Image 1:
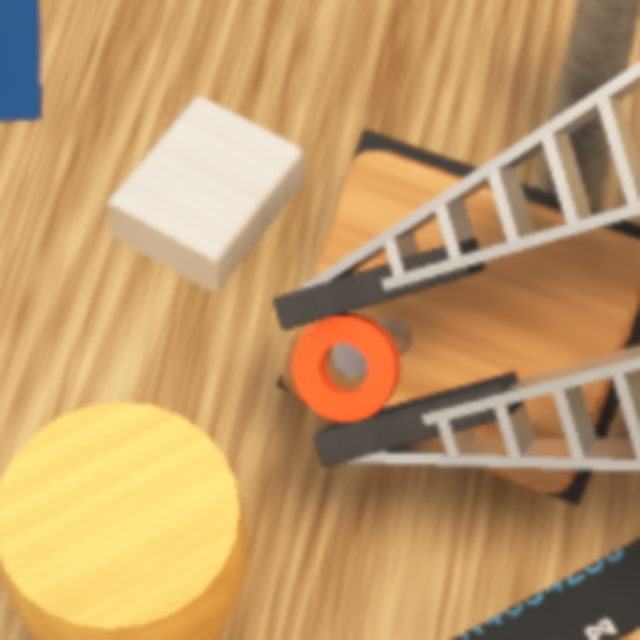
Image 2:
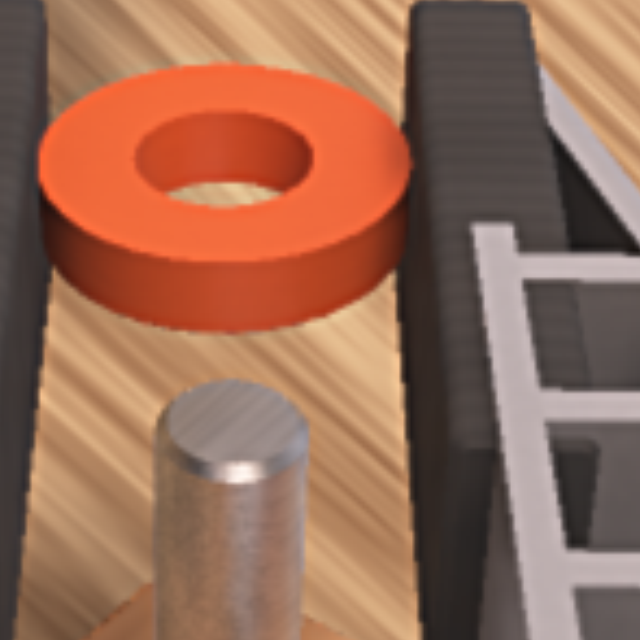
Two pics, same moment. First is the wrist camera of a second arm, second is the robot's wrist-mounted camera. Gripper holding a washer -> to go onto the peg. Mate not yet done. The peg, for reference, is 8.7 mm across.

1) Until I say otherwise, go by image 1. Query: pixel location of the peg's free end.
(353, 356)
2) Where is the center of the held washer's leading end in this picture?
(350, 365)
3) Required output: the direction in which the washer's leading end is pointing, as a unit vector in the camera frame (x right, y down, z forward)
[0.34, -0.13, 0.93]
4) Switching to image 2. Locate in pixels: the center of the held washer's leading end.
(224, 230)
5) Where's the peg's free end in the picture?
(232, 421)
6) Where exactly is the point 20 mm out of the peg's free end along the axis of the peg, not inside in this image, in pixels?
(237, 125)
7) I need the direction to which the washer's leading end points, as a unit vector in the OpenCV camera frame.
[0.02, 0.85, 0.52]
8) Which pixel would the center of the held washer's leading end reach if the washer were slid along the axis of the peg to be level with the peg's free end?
(220, 458)
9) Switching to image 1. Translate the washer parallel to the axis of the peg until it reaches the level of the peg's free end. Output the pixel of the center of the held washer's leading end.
(369, 355)
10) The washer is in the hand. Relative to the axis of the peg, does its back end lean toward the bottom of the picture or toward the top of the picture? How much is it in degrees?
down, 2°
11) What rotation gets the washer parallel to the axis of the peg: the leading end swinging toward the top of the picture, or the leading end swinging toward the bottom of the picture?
down
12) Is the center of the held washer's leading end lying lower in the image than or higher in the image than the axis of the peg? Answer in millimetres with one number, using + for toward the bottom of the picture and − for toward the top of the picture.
-0.3
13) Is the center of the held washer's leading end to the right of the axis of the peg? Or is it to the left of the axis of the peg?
right
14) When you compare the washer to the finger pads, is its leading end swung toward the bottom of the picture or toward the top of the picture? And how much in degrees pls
Hard to tell from this view: probably between 15° up and 16° down. I'd look again from closer, or from another side.
